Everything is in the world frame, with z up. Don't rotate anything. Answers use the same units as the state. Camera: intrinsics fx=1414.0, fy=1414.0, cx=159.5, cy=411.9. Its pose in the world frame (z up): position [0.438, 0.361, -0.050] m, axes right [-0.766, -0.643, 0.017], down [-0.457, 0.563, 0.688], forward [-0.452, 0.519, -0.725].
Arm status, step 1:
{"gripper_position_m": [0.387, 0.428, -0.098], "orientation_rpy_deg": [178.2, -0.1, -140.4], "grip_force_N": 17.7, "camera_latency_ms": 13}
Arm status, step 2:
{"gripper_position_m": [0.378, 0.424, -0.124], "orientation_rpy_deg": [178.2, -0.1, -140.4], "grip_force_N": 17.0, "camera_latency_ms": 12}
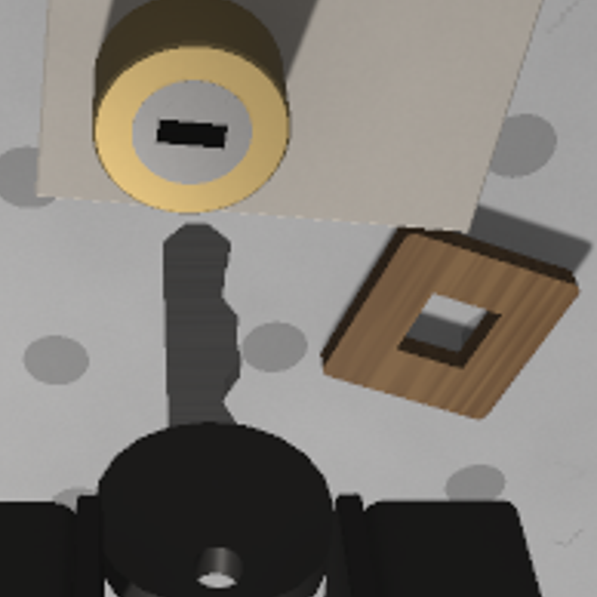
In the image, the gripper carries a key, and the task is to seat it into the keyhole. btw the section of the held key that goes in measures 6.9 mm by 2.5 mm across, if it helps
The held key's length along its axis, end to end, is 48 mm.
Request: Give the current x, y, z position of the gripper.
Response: [0.378, 0.424, -0.124]
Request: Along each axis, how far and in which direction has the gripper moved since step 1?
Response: [-0.009, -0.004, -0.026]
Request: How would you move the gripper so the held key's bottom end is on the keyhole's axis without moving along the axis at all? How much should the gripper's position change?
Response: [0.002, -0.002, 0.000]
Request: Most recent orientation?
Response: [178.2, -0.1, -140.4]
